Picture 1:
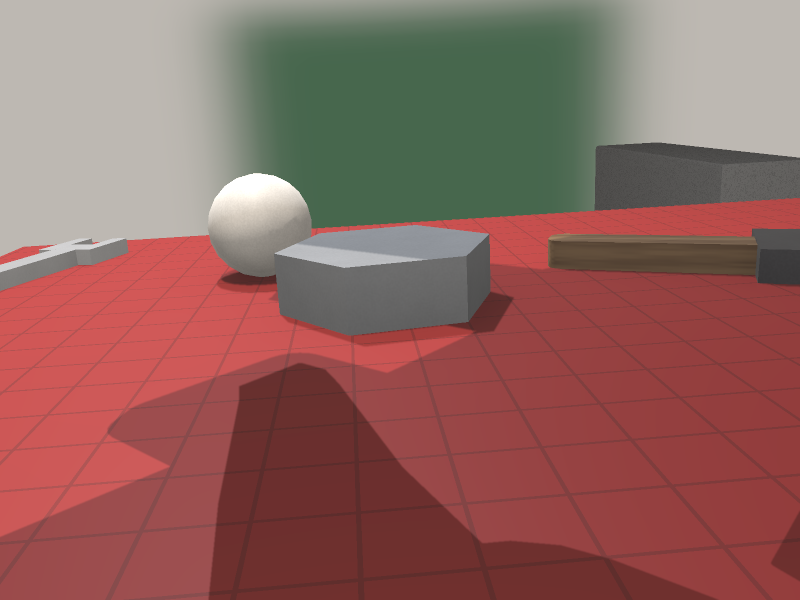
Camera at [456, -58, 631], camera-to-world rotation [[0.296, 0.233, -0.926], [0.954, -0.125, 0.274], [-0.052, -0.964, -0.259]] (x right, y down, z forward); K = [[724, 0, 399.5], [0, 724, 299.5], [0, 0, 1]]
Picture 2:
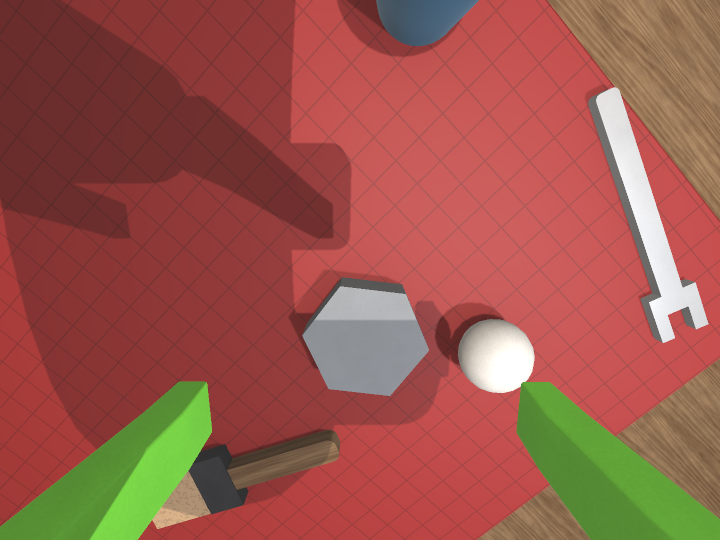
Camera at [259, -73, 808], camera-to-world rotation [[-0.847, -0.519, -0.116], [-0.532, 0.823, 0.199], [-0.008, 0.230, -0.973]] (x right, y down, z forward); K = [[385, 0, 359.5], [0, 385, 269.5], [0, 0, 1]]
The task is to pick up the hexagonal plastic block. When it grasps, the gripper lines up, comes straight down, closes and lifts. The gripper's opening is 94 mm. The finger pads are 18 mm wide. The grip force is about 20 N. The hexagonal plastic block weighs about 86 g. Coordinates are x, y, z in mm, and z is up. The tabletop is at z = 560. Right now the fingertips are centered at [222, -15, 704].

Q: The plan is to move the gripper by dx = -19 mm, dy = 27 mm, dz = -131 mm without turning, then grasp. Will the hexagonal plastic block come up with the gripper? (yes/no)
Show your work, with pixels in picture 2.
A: Open fingertips: [294, 336] and [437, 336]
Their height above the table: 13 mm
Way in: clear.
The fingers overlap it by 9 mm from their tips.
Width at the pads: 79 mm
Once gripped, the pads press on it head-on.
Weight: about 86 g
Center of mass: [365, 335], 0 mm horizontally from the middle of where it's gripped
The pads can hold that.
Answer: yes
